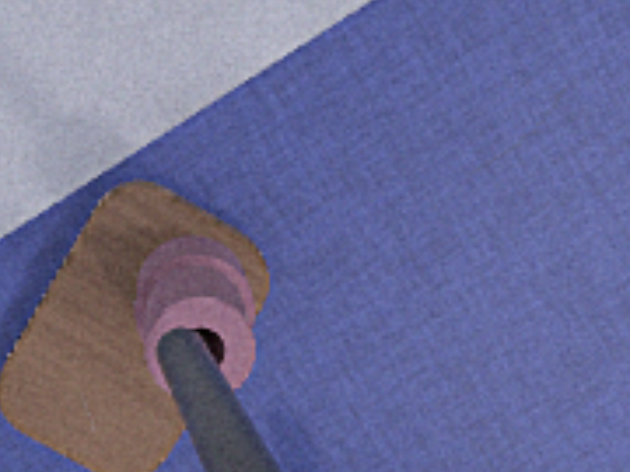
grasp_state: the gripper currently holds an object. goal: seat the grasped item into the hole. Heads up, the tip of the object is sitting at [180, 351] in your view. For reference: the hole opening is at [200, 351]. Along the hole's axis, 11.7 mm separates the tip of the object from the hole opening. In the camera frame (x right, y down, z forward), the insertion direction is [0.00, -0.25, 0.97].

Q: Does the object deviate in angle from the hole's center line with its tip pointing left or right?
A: left
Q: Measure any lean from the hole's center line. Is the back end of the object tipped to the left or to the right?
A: right
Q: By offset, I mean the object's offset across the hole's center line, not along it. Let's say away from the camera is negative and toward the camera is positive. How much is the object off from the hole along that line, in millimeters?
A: +4 mm
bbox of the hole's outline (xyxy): [176, 327, 225, 374]
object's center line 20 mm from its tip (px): [200, 390]
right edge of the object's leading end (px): [205, 348]
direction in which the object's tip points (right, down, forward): [-0.11, -0.22, 0.97]
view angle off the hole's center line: 17 degrees
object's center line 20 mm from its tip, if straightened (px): [184, 394]
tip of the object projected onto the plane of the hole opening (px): [178, 330]
